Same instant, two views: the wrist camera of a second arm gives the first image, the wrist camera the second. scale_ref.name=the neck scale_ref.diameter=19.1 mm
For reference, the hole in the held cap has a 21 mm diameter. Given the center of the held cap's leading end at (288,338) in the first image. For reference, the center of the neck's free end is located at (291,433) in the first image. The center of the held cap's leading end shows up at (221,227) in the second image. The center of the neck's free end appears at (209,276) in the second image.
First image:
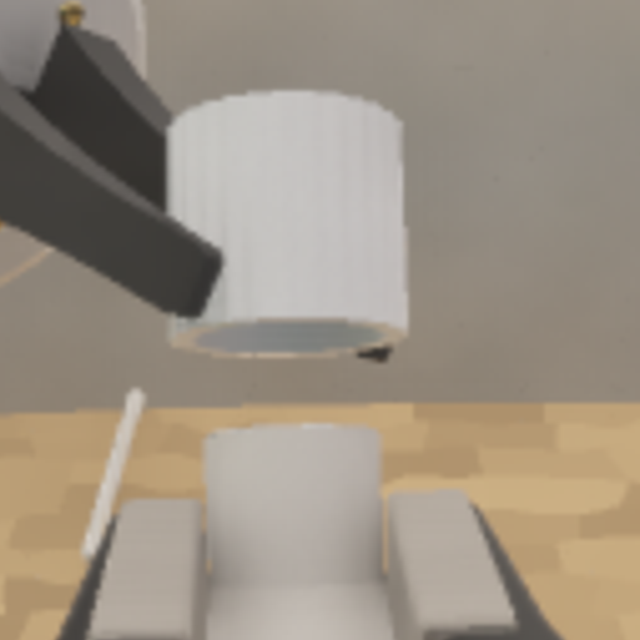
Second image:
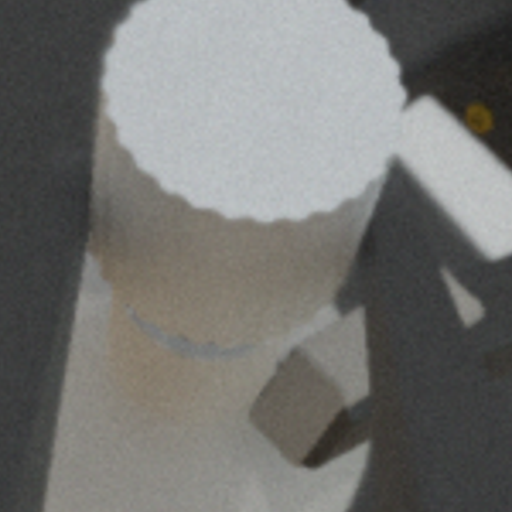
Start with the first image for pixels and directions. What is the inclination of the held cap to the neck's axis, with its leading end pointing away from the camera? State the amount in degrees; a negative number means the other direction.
0
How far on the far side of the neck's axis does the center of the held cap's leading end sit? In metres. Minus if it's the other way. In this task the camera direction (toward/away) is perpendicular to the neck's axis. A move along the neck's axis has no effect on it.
0.0000
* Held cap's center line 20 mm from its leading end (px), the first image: (284,164)
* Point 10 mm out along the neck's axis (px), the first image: (289,342)
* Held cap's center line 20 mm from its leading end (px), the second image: (249,114)
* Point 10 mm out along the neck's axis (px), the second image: (221,229)
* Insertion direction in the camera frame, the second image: [-0.16, 0.45, 0.88]
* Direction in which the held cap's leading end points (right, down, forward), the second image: [-0.16, 0.46, 0.87]
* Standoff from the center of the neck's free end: 0.0104 m
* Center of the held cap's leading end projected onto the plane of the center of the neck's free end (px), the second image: (209,276)
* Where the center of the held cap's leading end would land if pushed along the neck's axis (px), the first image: (291,433)
